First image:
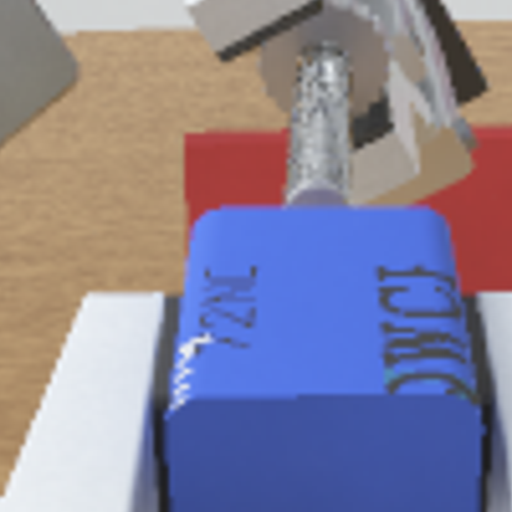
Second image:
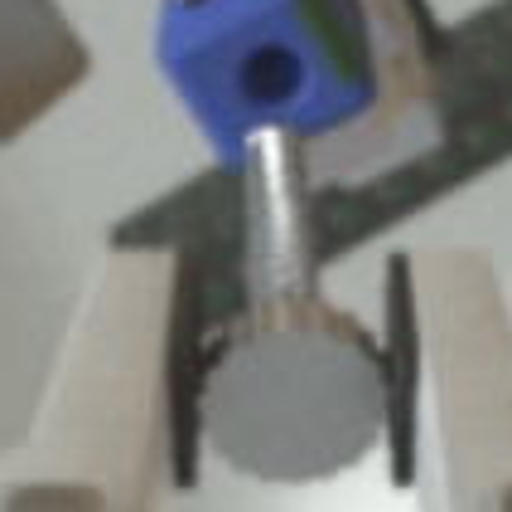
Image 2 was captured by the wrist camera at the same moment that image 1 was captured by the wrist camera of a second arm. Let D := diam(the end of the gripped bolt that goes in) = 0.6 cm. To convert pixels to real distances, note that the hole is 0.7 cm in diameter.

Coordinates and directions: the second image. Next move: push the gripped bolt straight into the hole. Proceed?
Yes. It's lined up and straight, so slide it straight in.
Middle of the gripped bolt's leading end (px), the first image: (317, 213)
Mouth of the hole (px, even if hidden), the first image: (323, 319)
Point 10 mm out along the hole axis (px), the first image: (322, 257)
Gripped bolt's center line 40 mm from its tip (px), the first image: (325, 55)
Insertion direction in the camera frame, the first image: [0.04, 0.55, -0.83]
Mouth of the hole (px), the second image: (273, 78)
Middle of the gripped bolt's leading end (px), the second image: (275, 151)
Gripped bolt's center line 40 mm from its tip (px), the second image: (294, 402)
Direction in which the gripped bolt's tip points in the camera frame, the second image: [-0.05, -0.58, 0.81]
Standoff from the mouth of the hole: 18.4 mm
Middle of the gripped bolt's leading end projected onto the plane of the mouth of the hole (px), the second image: (273, 74)
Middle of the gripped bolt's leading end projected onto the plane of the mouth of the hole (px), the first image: (318, 321)
